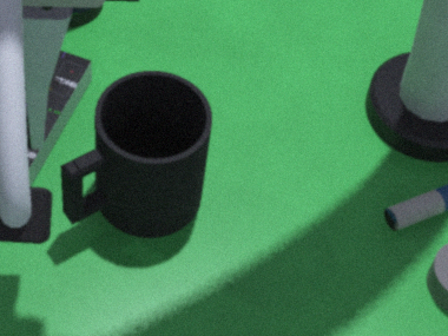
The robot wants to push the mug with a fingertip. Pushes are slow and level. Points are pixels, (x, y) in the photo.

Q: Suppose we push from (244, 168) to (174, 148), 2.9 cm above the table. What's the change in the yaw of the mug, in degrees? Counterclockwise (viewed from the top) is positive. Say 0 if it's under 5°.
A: 18
